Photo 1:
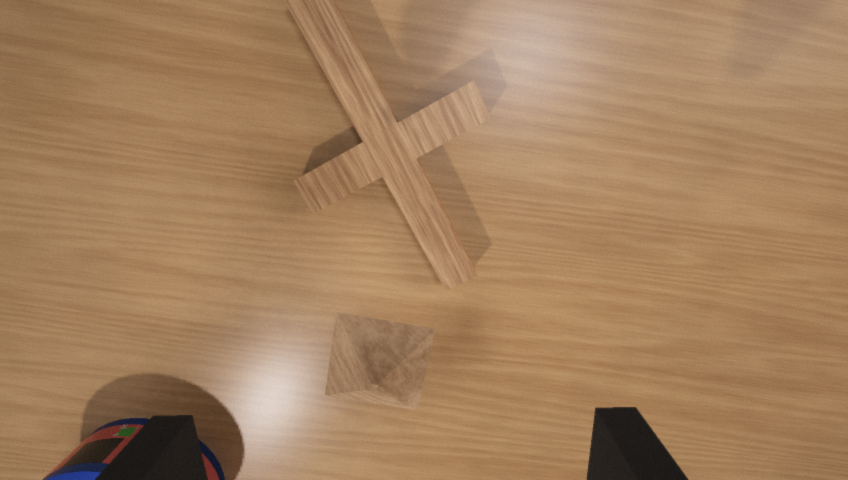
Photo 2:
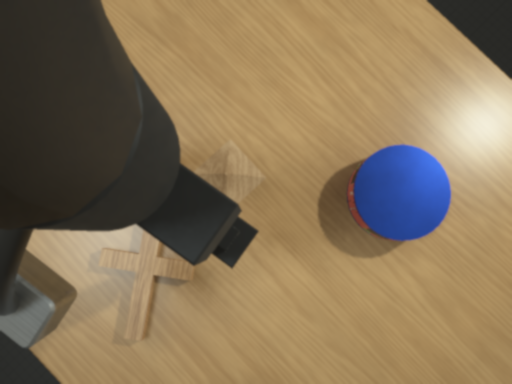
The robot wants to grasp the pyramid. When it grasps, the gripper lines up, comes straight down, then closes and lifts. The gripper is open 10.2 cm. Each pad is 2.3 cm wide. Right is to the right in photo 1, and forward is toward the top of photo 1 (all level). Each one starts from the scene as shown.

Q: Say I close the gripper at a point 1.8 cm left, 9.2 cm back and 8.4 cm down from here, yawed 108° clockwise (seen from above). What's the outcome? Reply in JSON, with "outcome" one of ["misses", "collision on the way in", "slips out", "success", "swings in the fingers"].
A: {"outcome": "collision on the way in"}

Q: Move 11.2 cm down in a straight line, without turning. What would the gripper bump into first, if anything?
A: The table

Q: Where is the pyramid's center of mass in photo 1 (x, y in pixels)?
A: [377, 368]
